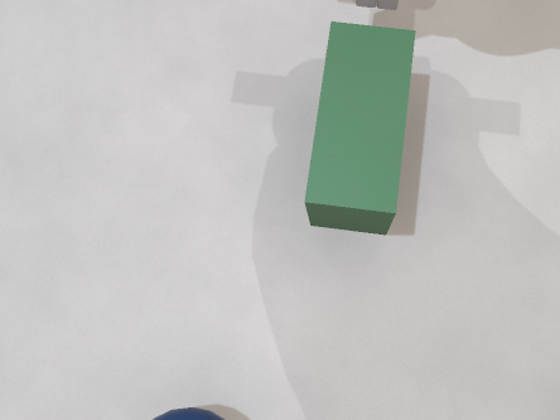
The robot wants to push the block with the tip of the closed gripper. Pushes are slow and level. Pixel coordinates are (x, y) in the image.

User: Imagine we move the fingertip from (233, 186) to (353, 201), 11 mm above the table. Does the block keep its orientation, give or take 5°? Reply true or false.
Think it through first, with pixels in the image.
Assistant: In the image, it goes mostly right.
The center of mass is at (360, 133). Projected to the push's height, it's at (359, 141).
The push's line passes below the center of mass.
Pushing right, below the center of mass, turns it counterclockwise.
Answer: false
